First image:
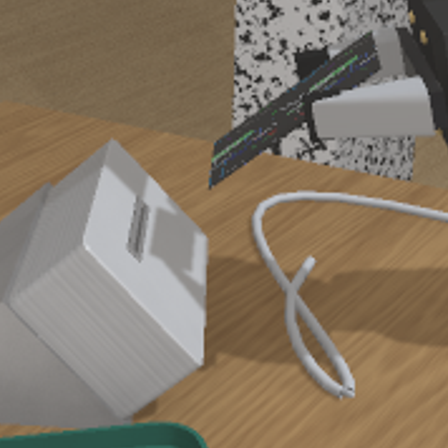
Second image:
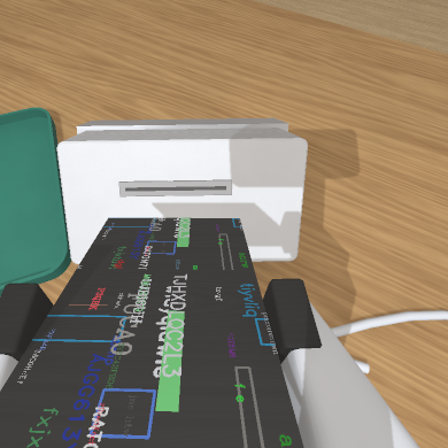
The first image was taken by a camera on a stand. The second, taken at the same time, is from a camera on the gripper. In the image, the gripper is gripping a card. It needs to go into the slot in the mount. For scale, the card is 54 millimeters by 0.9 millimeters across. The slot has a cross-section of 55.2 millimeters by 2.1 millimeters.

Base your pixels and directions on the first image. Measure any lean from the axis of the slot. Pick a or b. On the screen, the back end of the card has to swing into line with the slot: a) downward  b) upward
b
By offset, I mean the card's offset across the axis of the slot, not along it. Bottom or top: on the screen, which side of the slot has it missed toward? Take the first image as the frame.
top
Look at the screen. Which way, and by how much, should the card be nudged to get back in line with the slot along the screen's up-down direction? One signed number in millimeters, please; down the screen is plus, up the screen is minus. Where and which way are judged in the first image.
+1.7 mm
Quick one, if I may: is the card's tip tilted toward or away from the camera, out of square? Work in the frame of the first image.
Away
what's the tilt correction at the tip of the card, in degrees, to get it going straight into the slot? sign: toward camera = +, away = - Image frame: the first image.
+2°
